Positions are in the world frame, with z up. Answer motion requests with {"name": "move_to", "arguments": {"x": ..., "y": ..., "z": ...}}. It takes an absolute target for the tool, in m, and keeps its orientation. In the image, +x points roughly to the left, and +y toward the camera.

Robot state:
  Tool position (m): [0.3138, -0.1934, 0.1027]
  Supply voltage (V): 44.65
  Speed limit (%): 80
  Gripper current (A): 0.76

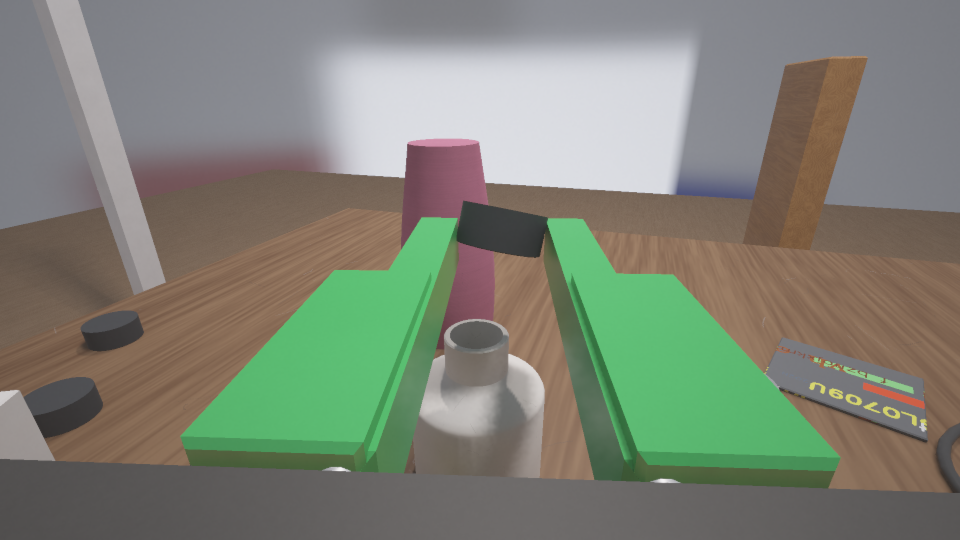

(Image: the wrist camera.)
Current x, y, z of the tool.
[0.3138, -0.1934, 0.1027]
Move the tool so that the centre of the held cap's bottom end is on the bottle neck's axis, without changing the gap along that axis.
{"name": "move_to", "arguments": {"x": 0.3213, "y": -0.1946, "z": 0.1027}}
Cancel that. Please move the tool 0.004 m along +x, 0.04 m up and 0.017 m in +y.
{"name": "move_to", "arguments": {"x": 0.3178, "y": -0.1764, "z": 0.1427}}
